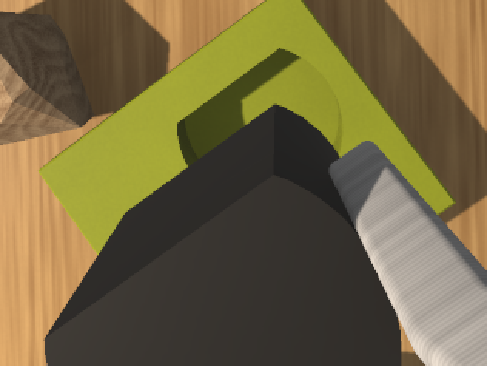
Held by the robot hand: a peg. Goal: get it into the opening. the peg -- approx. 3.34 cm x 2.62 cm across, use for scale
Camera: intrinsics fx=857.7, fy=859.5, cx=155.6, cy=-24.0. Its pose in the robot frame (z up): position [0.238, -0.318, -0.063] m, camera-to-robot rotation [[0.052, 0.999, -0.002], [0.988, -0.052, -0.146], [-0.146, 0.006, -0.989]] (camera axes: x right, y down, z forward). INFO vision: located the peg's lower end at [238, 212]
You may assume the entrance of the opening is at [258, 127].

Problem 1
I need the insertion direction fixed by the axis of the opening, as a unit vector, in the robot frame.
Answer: [0.00, 0.00, -1.00]
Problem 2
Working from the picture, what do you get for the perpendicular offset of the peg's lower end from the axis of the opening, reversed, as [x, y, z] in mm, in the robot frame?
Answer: [1.1, 0.8, 0.0]
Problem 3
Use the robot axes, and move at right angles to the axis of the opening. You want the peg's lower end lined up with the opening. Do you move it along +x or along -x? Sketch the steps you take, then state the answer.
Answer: Move right ≈ 0.9 mm, along [0.05, 1.00, 0.00]
Move toward the bottom of the picture ≈ 1.1 mm, along [1.00, -0.05, 0.00]
x: 0.9 × 0.05 + 1.1 × 1.0 = 1.1 mm
Final answer: +x
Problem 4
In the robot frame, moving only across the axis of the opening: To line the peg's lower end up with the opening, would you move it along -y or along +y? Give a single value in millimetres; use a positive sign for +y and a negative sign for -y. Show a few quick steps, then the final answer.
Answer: Move right ≈ 0.9 mm, along [0.05, 1.00, 0.00]
Move toward the bottom of the picture ≈ 1.1 mm, along [1.00, -0.05, 0.00]
y: 0.9 × 1.0 + 1.1 × -0.05 = 0.8 mm
Final answer: 0.8
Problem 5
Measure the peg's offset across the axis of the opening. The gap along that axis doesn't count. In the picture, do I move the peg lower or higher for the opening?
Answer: Move it lower in the picture.
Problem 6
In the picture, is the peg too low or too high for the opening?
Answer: It's too high in the picture.
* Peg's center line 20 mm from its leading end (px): [231, 258]
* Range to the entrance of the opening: 20.2 cm
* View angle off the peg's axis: 16°
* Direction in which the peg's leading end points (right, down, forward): [0.14, 0.00, 0.99]
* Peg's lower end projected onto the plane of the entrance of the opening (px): [255, 122]
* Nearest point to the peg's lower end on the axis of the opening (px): [244, 220]
